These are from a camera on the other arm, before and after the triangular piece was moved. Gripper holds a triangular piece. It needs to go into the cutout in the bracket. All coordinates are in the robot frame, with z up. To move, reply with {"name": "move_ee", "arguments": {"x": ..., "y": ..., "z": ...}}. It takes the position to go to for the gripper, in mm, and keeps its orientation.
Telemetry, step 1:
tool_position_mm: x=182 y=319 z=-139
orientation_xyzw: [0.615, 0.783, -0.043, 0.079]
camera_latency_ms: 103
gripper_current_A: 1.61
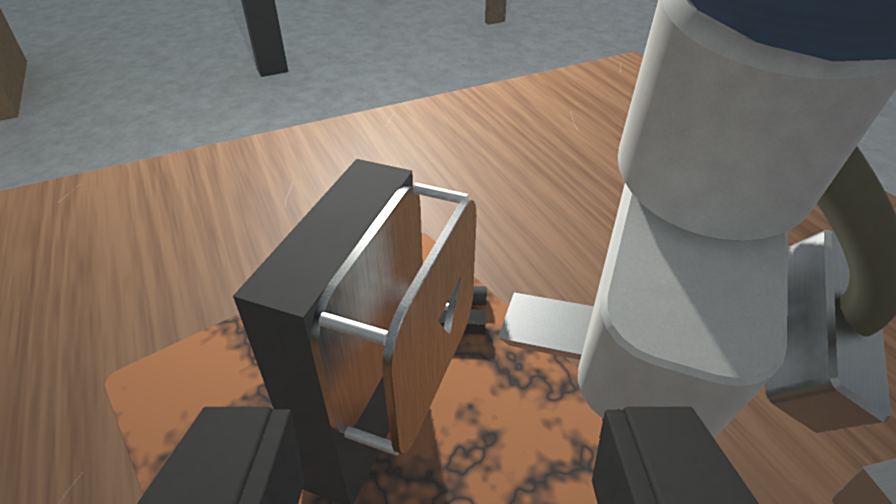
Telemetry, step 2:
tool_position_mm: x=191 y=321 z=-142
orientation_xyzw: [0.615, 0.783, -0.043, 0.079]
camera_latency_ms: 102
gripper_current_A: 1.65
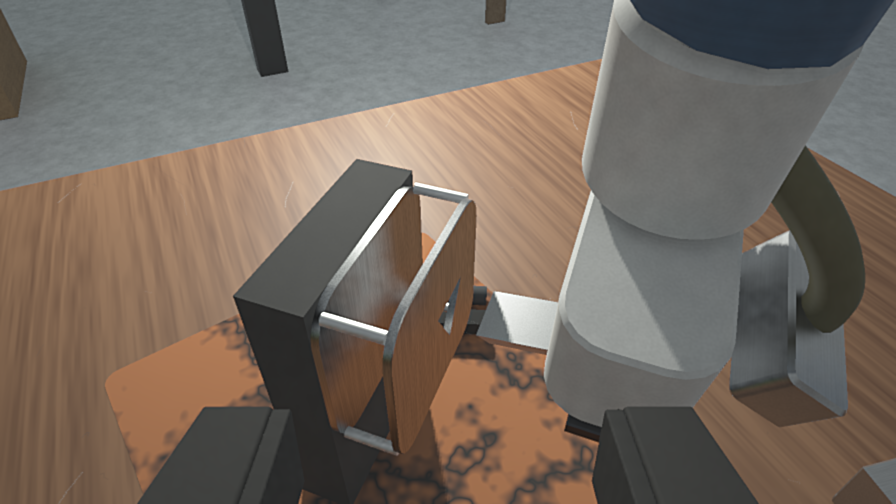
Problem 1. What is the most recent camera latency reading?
102 ms
